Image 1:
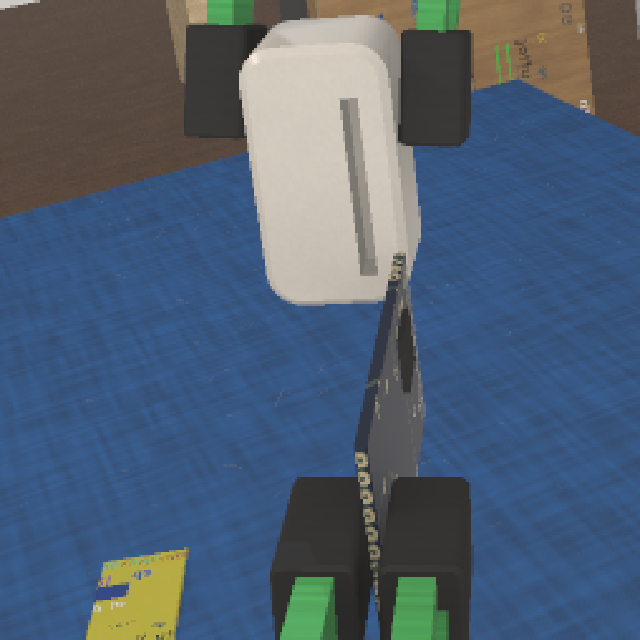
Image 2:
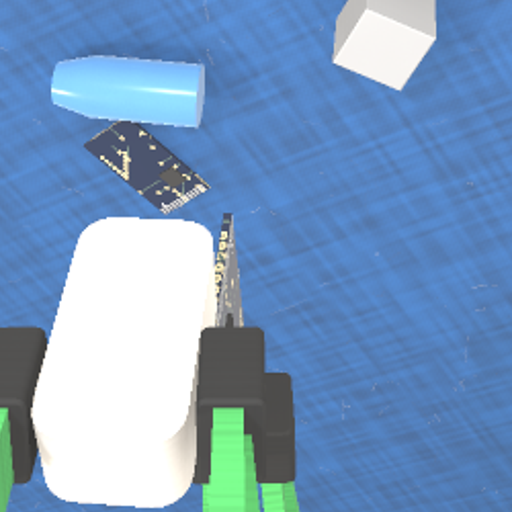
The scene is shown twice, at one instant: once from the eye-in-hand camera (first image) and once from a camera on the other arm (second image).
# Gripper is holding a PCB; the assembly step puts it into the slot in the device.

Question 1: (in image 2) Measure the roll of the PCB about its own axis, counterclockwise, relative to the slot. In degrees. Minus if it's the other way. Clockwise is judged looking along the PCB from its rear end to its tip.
1
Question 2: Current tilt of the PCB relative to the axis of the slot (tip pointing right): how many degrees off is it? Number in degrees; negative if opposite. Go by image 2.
-2
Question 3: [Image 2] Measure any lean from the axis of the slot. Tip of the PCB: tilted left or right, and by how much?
Left by 2°
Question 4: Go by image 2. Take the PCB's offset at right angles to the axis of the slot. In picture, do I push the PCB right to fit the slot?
No
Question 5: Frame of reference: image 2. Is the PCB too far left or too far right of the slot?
right
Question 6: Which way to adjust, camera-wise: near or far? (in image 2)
Near.
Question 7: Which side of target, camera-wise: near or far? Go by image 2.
Far.
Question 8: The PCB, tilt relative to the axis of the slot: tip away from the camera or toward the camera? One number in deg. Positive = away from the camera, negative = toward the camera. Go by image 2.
-1
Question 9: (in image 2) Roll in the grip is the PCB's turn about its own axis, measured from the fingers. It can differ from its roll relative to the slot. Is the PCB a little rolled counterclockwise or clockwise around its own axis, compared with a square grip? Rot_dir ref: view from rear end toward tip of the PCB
Counterclockwise
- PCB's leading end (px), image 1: (410, 333)
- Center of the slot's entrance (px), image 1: (359, 188)
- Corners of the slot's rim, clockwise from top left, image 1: (339, 99), (357, 98), (378, 275), (361, 276)
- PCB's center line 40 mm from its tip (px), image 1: (383, 497)
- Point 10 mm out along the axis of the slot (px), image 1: (348, 216)
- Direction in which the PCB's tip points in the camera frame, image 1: [0.04, -0.29, 0.96]
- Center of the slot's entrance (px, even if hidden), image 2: (170, 380)
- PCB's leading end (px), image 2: (219, 269)
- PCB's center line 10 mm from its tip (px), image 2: (223, 306)
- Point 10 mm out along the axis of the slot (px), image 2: (174, 419)
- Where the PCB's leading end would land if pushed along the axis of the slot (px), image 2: (219, 267)
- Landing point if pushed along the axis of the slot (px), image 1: (410, 332)
